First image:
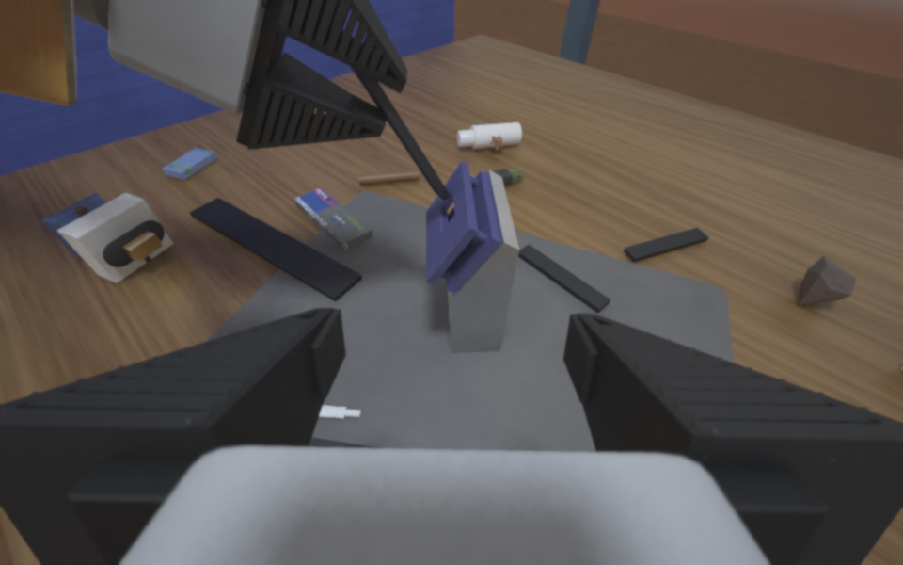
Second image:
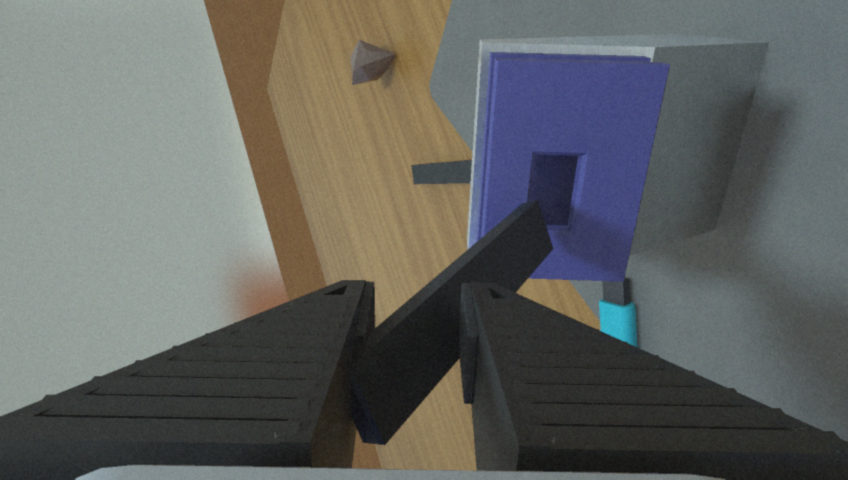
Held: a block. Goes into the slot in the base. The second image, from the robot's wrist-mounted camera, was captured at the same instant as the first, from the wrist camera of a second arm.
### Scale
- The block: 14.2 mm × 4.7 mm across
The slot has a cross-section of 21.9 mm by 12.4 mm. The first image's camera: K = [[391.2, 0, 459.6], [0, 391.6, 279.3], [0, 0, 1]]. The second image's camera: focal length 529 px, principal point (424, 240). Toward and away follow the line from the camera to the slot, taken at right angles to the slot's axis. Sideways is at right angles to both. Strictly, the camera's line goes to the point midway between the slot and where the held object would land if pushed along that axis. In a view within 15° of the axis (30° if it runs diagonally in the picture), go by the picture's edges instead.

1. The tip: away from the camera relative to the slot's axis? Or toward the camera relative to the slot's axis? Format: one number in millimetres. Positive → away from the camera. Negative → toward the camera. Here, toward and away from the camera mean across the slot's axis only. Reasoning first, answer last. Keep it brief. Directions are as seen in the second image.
The second image: tip at (538, 225), slot at (554, 195)
The first image: tip at (442, 194), slot at (446, 211)
Let g be the gap along the axis, d the offset away from the second image's camera, and s the offset to the right in the second image
s ≈ -7.2 mm
In the second image it looks 5.1 mm out along the axis: 0.41 g + 0.91 d + 0.05 s = 5.1
In the first image it looks 5.6 mm out along the axis: 0.94 g + 0.34 d + 0.01 s = 5.6
Solving: g = 4.6 mm, d = 3.9 mm
Final answer: +3.9
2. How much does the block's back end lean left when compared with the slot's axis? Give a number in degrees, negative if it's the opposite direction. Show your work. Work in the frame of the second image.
Tip at (538, 225)
50 mm back along its center line: (449, 313)
If it were straight, that would be at (584, 334)
The difference has a component of 113.7 px left
At about 5.2 px/mm, that's 113.7 / 5.2 = 21.9 mm
Its back end leans asin(21.9 / 50) = 26° that way, so its tip points right
Final answer: +26
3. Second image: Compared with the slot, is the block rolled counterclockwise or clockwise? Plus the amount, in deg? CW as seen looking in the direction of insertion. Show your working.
Across its tip, its midline runs from (531, 203) to (545, 247)
Matched to the slot, that would run from (541, 203) to (536, 246)
So it's rolled about 25° counterclockwise
Final answer: Counterclockwise, 25 deg
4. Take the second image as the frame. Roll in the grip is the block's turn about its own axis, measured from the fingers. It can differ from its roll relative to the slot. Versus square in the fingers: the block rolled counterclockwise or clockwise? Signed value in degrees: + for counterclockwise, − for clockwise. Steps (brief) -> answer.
Across its tip, its midline runs from (531, 203) to (545, 247)
Square in the fingers, that would run from (541, 203) to (535, 246)
So it's rolled about 25° counterclockwise
Final answer: +25
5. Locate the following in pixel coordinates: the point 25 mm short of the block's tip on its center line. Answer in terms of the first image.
(419, 158)
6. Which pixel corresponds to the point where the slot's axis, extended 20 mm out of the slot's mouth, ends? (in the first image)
(414, 195)
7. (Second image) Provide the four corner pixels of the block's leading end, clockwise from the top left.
(525, 204), (537, 201), (551, 246), (540, 247)
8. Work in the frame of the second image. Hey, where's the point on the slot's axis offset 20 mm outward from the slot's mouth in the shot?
(570, 225)
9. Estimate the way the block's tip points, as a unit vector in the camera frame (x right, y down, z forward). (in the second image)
[0.52, -0.37, 0.77]
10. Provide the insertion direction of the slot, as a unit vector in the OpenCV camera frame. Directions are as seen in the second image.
[0.03, -0.43, 0.90]
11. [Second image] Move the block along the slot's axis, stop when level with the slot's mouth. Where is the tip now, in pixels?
(535, 218)
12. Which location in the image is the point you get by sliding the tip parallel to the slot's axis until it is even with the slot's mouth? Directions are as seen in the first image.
(449, 198)
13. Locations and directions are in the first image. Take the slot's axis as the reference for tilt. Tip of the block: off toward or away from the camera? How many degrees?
Away, 15°
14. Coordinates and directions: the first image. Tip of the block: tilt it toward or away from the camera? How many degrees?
Toward, 15°
